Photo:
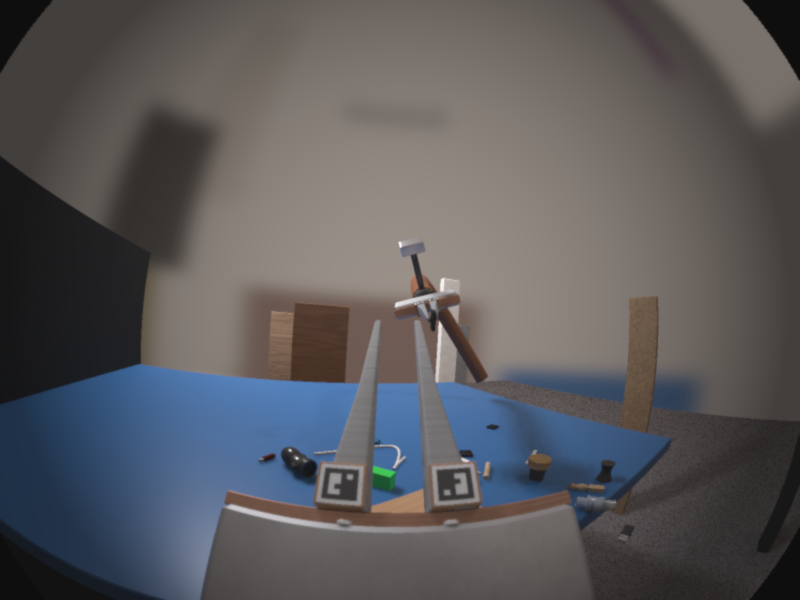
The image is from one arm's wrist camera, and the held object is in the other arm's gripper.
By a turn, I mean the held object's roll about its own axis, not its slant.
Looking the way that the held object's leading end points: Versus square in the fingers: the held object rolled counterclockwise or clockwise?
counterclockwise
